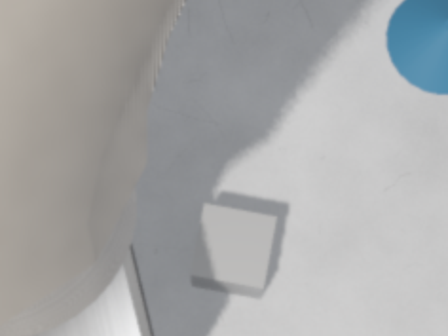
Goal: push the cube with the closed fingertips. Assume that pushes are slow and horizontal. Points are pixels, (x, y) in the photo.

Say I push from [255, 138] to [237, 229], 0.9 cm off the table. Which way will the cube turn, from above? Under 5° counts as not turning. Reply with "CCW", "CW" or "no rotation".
no rotation
